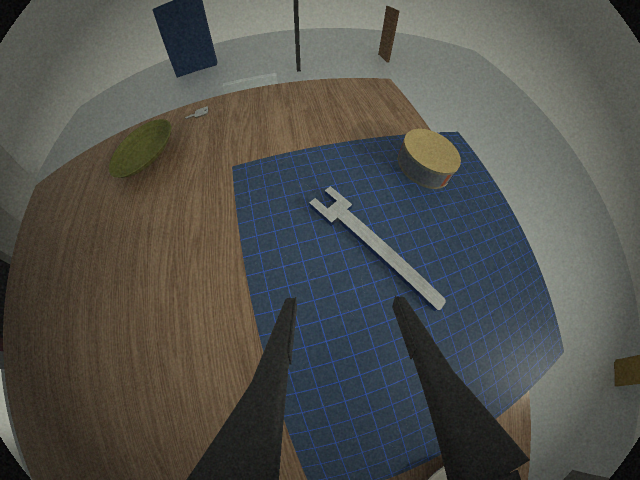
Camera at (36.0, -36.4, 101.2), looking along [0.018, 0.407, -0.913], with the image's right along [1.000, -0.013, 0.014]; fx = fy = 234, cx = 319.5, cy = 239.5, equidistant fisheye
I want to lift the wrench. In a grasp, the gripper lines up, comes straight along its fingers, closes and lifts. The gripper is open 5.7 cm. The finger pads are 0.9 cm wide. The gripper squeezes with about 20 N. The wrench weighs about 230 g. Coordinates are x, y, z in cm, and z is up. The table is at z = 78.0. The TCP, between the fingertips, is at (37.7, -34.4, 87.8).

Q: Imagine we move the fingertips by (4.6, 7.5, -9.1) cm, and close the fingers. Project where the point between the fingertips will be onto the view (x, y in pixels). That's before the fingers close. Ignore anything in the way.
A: (375, 243)

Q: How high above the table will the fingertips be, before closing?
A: 0.8 cm

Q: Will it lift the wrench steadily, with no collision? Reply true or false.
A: false

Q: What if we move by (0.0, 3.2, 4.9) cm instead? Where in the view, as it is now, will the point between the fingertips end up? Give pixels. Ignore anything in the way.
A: (356, 209)
